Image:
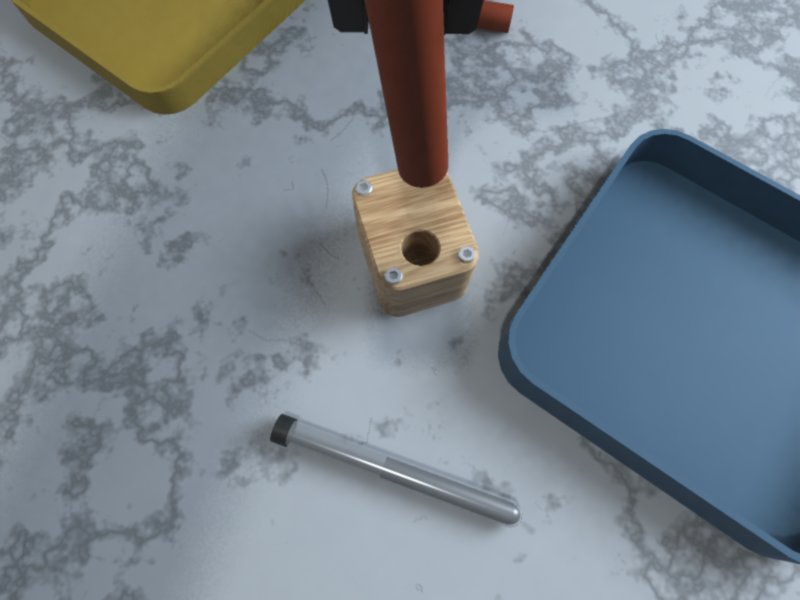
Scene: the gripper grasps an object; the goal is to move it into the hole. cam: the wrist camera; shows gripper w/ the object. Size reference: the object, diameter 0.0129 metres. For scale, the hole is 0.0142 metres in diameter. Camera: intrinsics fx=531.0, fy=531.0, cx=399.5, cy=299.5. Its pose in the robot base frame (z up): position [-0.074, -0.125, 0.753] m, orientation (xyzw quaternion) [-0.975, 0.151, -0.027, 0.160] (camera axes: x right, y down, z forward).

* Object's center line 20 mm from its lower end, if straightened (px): (427, 114)
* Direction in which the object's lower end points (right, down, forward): [0.11, 0.33, 0.94]
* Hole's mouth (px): (420, 247)
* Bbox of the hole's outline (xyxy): [401, 230, 439, 265]
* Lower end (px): (423, 165)
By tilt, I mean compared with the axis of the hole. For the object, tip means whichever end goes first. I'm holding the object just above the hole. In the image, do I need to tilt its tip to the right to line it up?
No
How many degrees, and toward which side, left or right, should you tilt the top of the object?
6.4 degrees, right
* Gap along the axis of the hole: 65 mm
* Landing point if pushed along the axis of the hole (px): (415, 264)
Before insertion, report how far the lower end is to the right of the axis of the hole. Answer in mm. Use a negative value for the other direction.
-1
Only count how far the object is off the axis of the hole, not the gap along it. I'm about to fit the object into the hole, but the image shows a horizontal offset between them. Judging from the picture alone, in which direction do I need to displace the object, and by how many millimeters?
Right, 1 mm.
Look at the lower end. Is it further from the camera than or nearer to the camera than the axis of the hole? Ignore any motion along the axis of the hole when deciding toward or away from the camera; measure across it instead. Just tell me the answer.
Nearer
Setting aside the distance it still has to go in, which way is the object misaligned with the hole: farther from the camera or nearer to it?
Nearer
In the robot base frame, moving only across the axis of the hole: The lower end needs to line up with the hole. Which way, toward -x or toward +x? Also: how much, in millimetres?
4 mm +x
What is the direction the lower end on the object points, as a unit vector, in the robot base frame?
[0.10, -0.04, -0.99]
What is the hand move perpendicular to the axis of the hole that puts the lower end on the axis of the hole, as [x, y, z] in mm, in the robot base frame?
[3.9, 5.7, 0.0]
